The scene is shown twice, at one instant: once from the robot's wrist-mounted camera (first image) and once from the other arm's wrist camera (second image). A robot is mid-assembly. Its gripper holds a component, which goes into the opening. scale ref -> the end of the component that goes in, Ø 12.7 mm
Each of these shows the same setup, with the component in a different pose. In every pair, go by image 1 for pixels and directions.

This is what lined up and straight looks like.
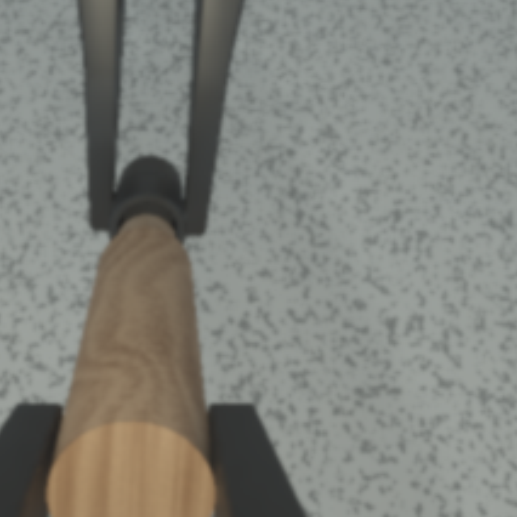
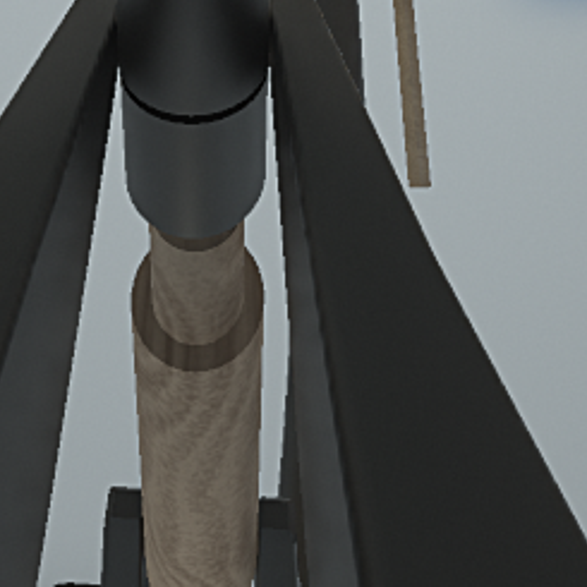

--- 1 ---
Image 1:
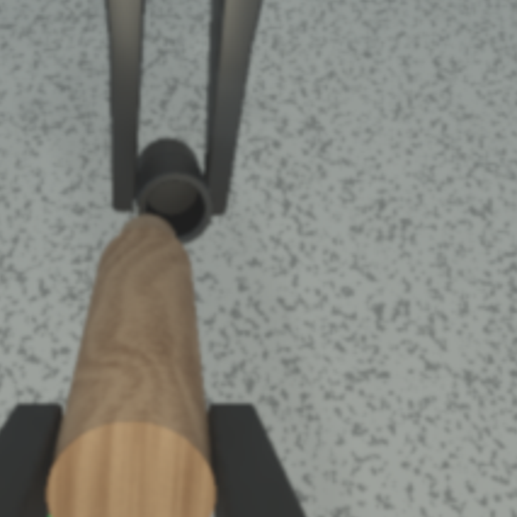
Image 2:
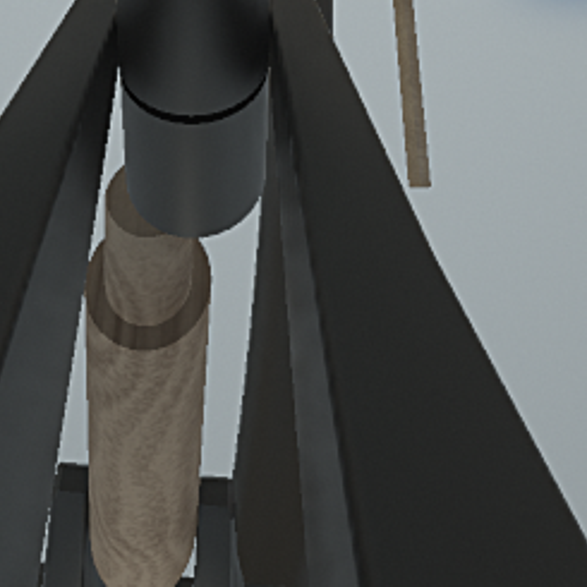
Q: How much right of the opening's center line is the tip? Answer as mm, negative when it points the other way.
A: -7
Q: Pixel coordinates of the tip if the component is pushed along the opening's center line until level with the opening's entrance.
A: (145, 226)

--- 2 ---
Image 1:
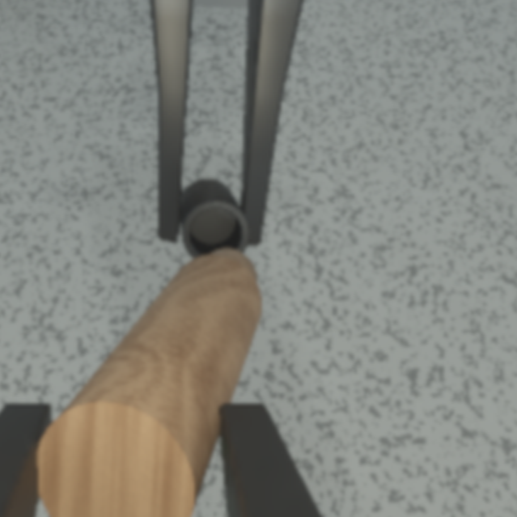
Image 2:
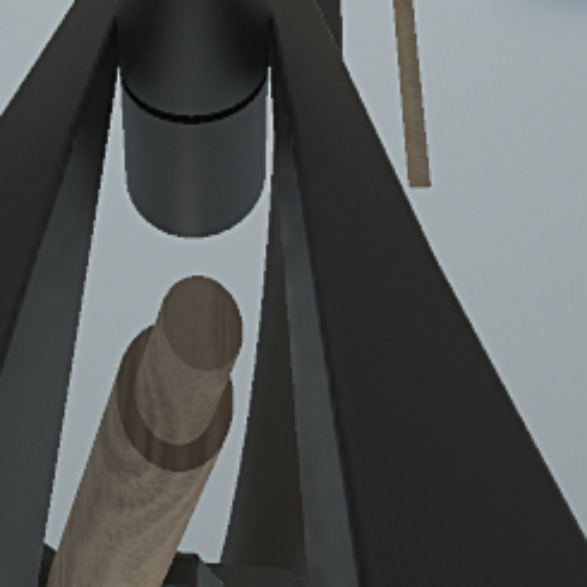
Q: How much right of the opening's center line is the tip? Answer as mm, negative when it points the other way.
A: 0
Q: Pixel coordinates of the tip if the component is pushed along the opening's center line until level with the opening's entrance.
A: (217, 240)

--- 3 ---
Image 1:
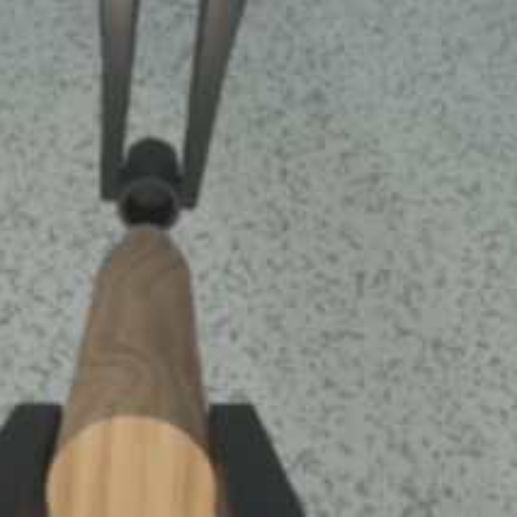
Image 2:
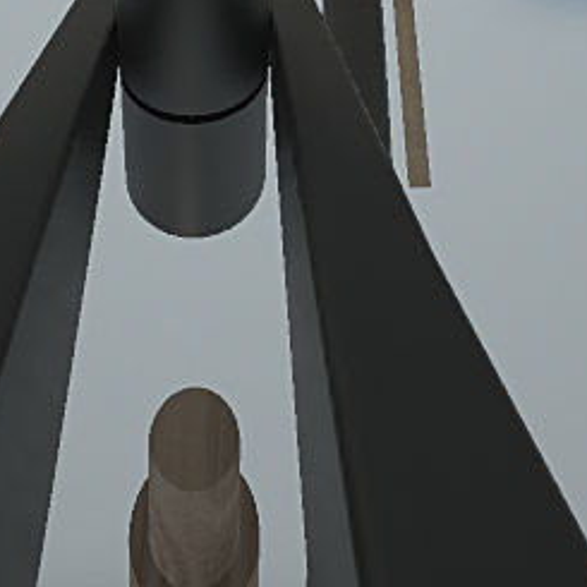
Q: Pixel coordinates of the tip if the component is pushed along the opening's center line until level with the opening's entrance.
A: (150, 184)

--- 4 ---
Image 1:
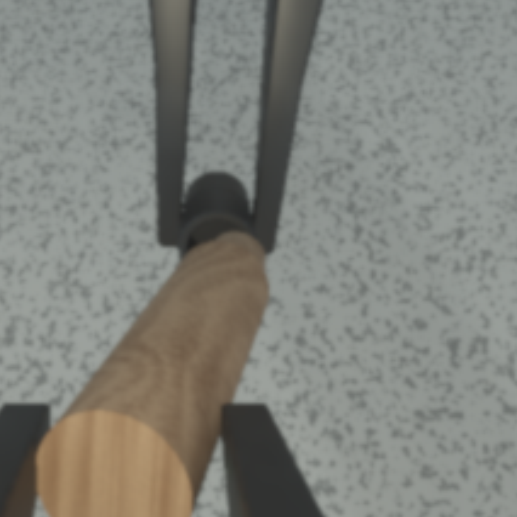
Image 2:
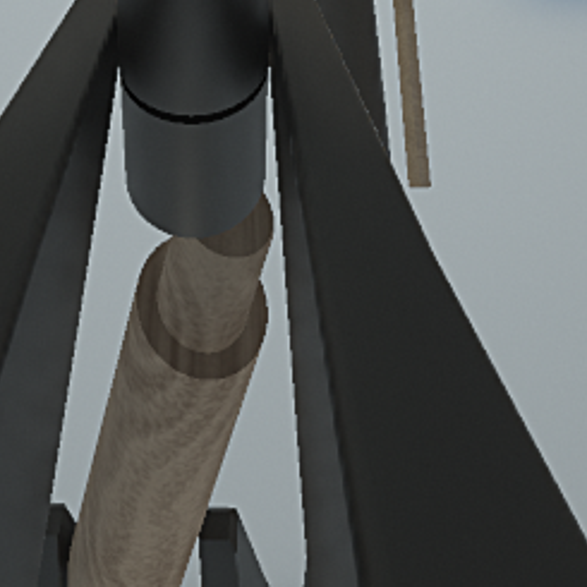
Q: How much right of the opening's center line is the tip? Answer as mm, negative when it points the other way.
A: 4
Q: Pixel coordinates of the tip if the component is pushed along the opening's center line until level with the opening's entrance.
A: (236, 248)

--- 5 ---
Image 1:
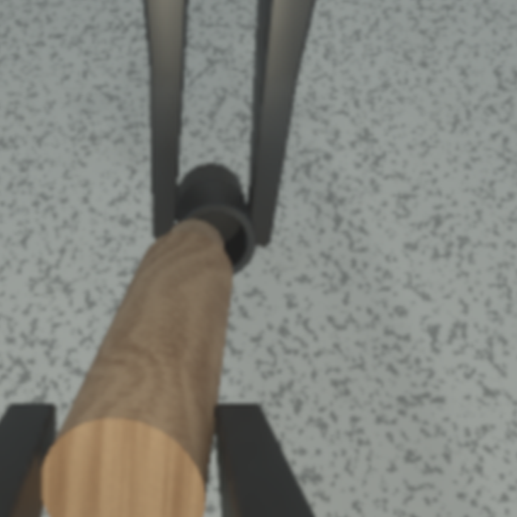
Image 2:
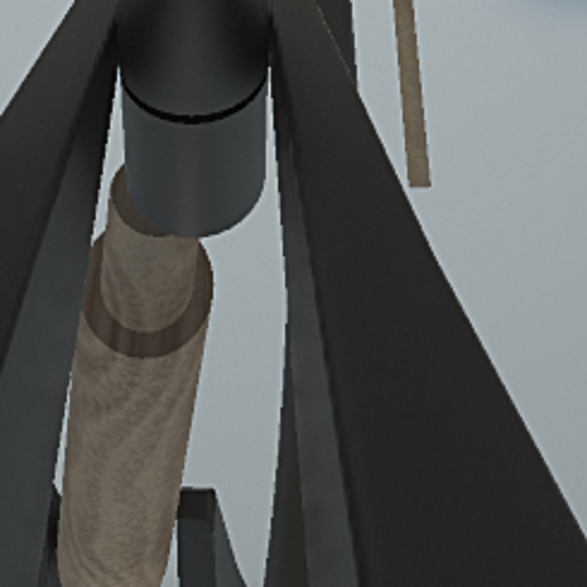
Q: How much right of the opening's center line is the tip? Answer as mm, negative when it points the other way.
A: -5
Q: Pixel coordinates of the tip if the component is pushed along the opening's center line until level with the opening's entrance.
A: (194, 241)
